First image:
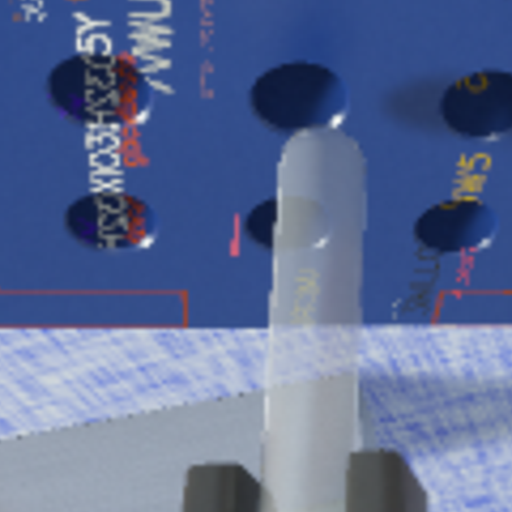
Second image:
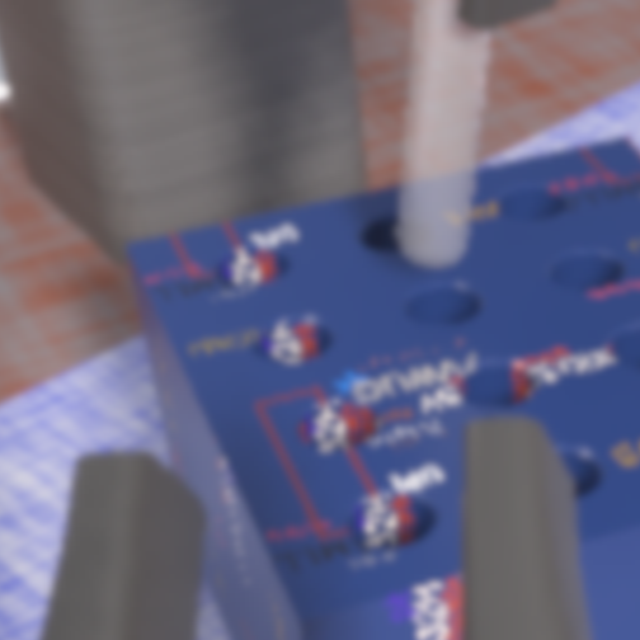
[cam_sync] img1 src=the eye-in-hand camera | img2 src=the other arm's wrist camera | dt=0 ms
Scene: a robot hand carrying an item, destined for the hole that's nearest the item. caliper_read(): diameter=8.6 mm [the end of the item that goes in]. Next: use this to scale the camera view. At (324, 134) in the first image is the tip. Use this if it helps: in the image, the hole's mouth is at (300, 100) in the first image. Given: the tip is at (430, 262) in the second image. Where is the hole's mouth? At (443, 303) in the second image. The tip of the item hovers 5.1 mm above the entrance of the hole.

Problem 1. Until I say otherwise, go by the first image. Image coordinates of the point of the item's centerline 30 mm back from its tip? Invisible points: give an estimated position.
(311, 402)
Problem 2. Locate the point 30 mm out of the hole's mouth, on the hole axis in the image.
(326, 342)
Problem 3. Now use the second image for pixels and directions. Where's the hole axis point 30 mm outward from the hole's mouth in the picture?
(423, 83)
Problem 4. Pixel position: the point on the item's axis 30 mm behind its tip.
(450, 46)
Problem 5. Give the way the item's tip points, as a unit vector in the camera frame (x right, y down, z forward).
[-0.14, 0.72, 0.68]
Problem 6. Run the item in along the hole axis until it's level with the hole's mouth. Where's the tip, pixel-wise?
(433, 297)
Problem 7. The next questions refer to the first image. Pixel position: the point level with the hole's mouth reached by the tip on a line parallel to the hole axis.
(320, 97)
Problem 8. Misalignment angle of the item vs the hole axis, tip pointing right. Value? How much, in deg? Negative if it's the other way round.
8
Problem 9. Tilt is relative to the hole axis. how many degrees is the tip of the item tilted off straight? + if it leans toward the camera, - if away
+6°
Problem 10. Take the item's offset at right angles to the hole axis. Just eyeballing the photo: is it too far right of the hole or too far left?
It's too far right.
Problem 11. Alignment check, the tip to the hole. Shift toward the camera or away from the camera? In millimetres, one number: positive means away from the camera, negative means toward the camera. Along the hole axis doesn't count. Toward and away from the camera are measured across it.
0.3
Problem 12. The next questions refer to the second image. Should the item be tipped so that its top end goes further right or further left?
left
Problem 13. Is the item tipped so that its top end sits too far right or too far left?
right
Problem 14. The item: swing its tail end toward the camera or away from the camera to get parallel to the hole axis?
away
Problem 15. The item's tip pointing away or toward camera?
away
